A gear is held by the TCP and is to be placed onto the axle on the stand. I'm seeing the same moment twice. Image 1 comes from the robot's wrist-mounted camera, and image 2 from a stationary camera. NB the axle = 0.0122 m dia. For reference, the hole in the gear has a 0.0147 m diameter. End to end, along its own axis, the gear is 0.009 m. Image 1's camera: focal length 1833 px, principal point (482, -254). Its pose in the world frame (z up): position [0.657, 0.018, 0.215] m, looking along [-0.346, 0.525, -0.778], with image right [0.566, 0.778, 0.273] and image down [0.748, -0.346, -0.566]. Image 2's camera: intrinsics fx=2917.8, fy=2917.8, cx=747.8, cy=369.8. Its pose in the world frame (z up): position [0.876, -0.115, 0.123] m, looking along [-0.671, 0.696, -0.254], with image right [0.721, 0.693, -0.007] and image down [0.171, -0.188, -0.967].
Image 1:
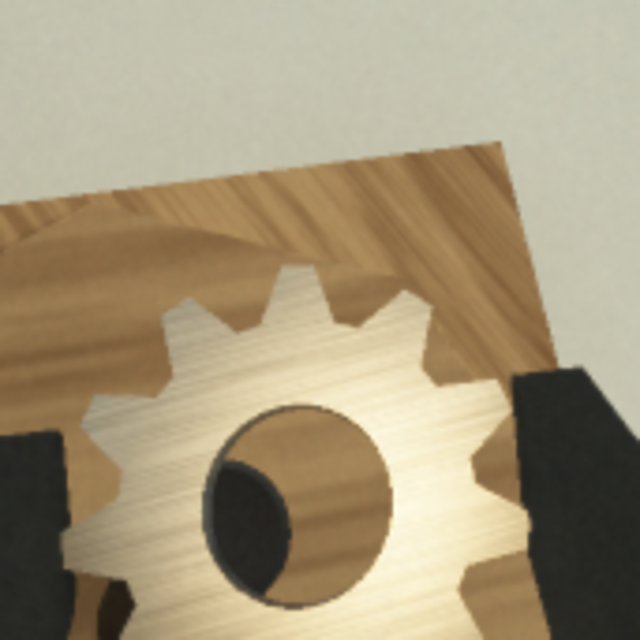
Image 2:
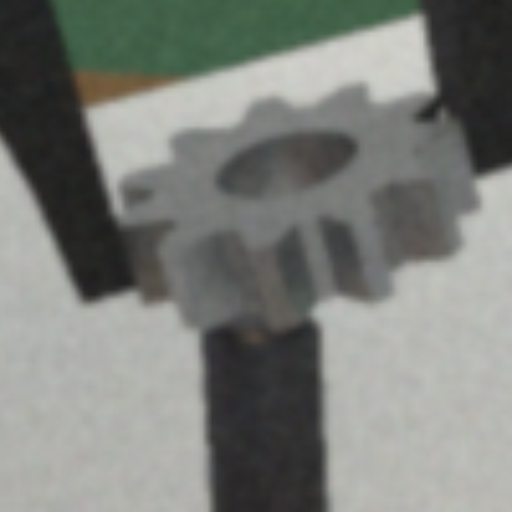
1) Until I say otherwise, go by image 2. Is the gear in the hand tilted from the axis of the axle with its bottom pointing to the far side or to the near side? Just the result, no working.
Far side
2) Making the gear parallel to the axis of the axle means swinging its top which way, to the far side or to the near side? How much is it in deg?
14° to the far side
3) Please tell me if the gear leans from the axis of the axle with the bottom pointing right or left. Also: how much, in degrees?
12° right
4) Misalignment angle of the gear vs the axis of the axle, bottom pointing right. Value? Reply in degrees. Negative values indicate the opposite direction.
12
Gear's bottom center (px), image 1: (301, 504)
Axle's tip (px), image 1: (221, 531)
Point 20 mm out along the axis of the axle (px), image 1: (264, 469)
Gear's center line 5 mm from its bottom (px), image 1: (299, 504)
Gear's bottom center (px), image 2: (309, 242)
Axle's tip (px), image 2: (260, 317)
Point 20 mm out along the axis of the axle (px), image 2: (250, 122)
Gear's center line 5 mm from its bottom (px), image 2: (296, 199)
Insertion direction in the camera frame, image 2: [0.01, 0.97, 0.25]
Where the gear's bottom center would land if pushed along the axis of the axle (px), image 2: (312, 313)
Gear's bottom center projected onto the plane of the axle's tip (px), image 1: (284, 526)
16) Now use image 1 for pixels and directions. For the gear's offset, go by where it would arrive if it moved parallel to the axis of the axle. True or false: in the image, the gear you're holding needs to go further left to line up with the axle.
True
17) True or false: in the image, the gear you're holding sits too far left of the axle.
False
